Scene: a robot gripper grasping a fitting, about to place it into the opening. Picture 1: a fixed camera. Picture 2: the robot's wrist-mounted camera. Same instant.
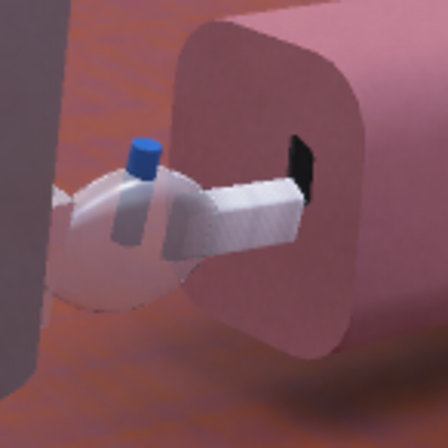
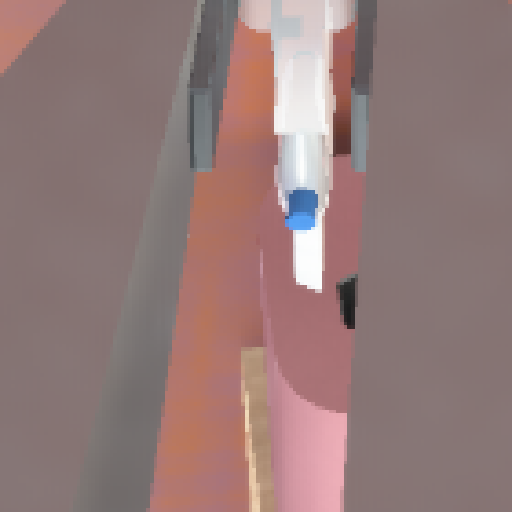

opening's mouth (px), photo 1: [299, 174]
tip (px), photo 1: [291, 213]
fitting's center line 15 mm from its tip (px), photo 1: [144, 237]
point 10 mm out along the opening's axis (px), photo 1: [205, 193]
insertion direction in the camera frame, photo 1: [0.72, -0.05, 0.69]
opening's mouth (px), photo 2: [357, 302]
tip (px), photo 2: [309, 262]
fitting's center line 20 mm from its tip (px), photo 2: [304, 112]
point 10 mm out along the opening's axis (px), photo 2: [356, 226]
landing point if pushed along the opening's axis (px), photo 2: [310, 292]
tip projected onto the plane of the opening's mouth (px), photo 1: [329, 205]
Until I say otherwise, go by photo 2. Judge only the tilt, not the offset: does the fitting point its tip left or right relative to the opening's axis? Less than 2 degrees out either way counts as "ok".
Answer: ok
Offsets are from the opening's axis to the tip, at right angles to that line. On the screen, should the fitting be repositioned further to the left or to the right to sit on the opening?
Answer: It should be repositioned further to the right.
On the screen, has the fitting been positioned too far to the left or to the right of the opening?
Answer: It has been positioned too far to the left.
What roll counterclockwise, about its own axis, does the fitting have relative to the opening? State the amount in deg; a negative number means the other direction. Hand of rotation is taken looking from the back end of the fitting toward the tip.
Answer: -10
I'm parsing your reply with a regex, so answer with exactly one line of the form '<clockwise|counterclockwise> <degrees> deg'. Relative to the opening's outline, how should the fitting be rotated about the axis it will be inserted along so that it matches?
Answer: counterclockwise 10 deg
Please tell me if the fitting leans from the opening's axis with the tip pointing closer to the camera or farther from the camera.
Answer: farther
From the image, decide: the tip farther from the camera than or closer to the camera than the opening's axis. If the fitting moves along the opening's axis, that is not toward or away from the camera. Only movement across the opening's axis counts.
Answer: farther
